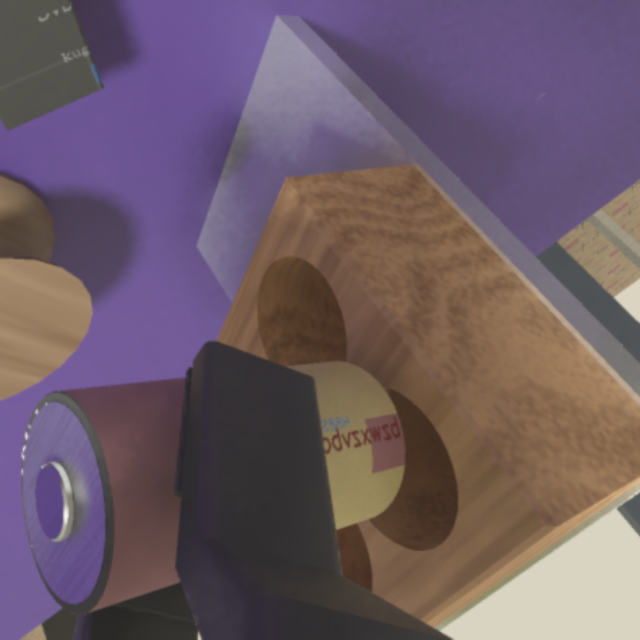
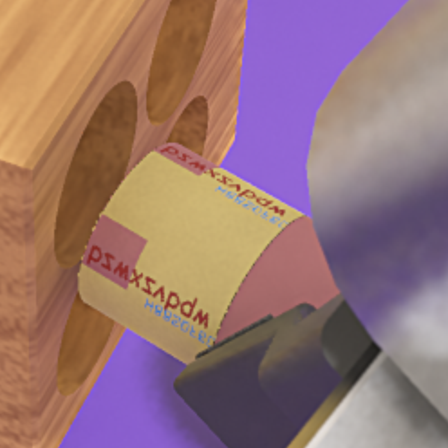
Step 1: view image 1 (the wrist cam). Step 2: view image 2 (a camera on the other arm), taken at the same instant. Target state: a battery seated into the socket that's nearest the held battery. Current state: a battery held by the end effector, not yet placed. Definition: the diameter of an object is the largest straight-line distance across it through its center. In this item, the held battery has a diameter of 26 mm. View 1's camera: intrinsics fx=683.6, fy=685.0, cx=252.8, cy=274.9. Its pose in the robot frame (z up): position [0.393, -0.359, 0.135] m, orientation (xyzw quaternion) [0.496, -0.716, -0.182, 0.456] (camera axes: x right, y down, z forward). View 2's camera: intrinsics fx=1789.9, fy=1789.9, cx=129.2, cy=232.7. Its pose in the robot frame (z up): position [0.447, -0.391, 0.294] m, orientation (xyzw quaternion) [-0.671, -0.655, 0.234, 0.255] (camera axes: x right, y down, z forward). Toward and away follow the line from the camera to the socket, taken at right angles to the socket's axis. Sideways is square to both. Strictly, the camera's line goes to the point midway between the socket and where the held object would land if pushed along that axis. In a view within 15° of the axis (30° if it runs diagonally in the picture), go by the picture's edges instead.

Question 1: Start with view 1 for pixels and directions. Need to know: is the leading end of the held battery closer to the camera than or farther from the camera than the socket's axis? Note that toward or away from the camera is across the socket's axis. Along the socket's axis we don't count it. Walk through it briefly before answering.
View 1: tip at (343, 439), socket at (391, 467)
View 2: tip at (131, 222), socket at (97, 175)
Let g be the gap along the axis, d the offset away from view 1's camera, and s the offset downward in view 1
s ≈ -7.0 mm
In view 1 it looks 5.3 mm out along the axis: 0.78 g + 0.63 d + 0.02 s = 5.3
In view 2 it looks 4.8 mm across the axis (down is positive): -0.54 d - 0.84 s = 4.8
Solving: g = 5.4 mm, d = 2.0 mm
Final answer: Farther
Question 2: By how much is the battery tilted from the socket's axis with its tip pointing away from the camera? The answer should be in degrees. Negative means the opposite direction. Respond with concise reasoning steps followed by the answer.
If it were straight, the battery would be seen about 54° from end-on
It's seen about 44° from end-on
Its rear end leans 54 - 44 = 10° closer to the camera, so its tip points farther from the camera
Final answer: 10
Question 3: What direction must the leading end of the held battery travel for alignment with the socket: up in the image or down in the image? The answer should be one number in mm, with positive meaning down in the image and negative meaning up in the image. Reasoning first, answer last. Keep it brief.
Tip at (343, 439), socket at (391, 467)
Gap along the axis ≈ 5.4 mm
Pushed straight in, it lands at (367, 430)
Its miss has a component of 43.2 px up in the image
Scale that way ≈ 6.2 px/mm
Offset = 43.2 / 6.2 = 7.0 mm
Final answer: 7.0
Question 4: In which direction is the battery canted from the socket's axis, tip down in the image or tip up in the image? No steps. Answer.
Down
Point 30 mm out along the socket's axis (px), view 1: (240, 532)
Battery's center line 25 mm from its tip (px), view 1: (224, 464)
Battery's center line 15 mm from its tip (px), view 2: (219, 274)
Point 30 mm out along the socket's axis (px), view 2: (299, 245)
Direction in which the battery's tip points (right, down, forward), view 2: [-0.81, -0.48, 0.34]
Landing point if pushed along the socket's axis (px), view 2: (96, 210)
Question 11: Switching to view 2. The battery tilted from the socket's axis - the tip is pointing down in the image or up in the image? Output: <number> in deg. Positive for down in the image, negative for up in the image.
-10
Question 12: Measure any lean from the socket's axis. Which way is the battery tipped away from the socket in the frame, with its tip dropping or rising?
rising
